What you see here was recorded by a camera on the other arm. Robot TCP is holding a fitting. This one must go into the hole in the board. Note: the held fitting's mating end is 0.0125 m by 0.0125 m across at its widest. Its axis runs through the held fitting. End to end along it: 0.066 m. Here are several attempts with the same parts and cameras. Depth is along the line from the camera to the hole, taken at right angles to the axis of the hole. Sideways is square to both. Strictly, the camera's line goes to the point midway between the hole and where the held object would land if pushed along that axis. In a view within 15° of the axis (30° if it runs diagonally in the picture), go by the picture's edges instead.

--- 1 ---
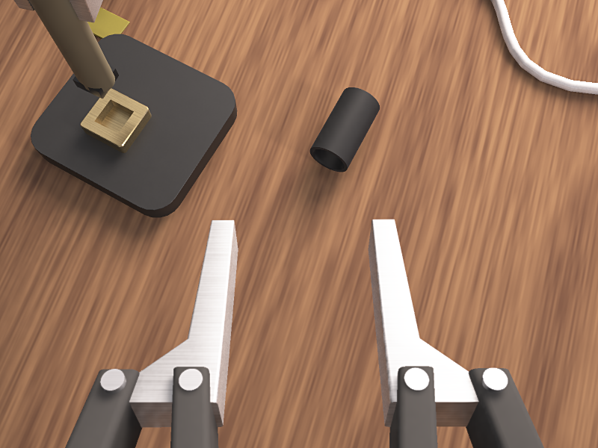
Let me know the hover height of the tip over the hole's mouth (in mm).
23.9

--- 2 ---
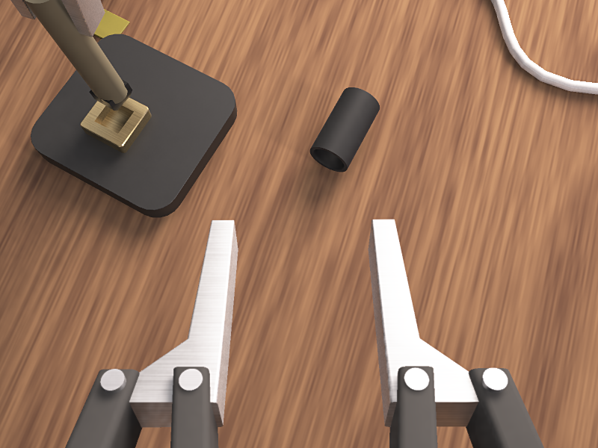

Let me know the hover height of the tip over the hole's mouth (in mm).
6.6

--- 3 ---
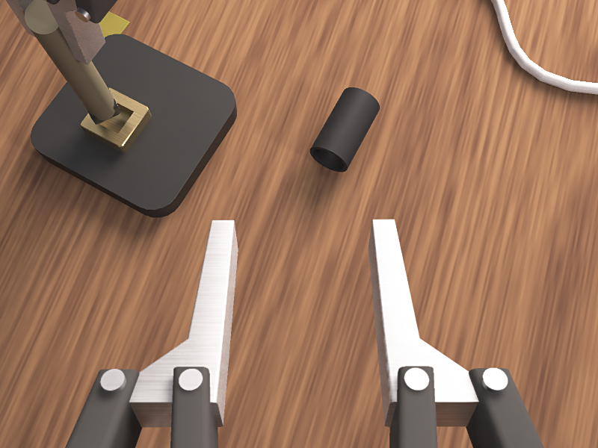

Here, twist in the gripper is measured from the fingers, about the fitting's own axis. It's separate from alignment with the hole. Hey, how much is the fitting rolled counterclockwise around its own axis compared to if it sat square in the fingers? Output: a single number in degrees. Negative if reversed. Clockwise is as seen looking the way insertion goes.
-32

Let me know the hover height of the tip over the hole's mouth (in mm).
3.1

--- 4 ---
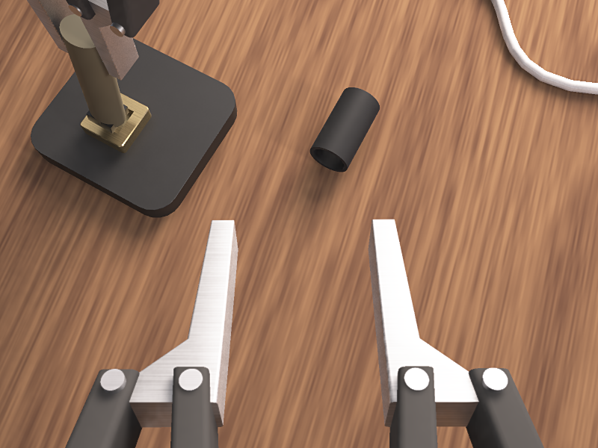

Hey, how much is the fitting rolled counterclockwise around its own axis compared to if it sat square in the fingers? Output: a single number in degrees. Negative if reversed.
0

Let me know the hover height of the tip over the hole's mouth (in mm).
3.0

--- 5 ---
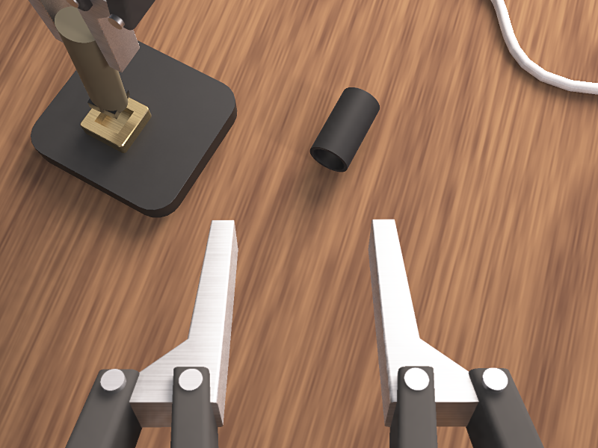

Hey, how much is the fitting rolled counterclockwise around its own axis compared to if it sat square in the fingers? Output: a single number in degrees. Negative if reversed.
7

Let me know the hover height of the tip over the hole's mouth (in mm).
12.4

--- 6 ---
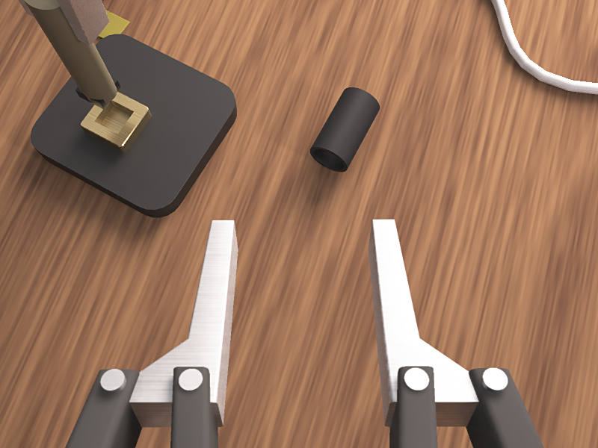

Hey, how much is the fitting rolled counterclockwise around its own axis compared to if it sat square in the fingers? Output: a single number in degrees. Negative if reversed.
0

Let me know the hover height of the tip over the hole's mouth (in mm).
17.9

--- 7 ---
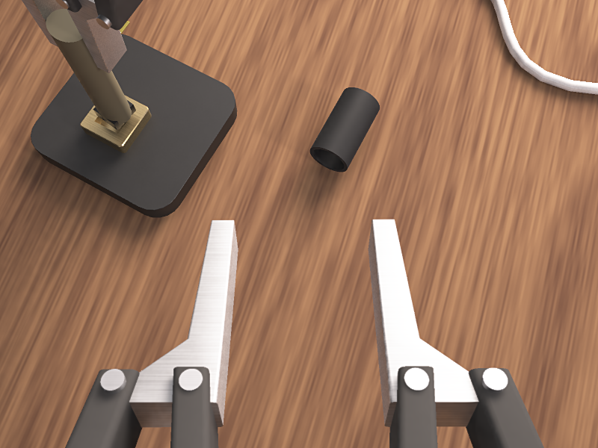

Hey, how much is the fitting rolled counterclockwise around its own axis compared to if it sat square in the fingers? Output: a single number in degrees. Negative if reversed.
-8

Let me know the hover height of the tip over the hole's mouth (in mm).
1.2

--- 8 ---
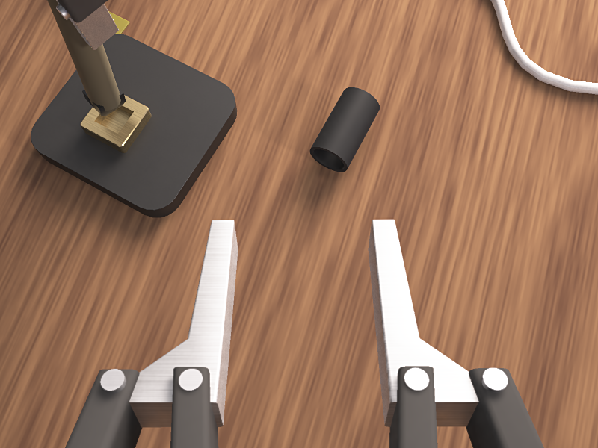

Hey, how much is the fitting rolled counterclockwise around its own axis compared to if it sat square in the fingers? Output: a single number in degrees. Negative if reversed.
-1

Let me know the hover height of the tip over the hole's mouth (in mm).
10.2
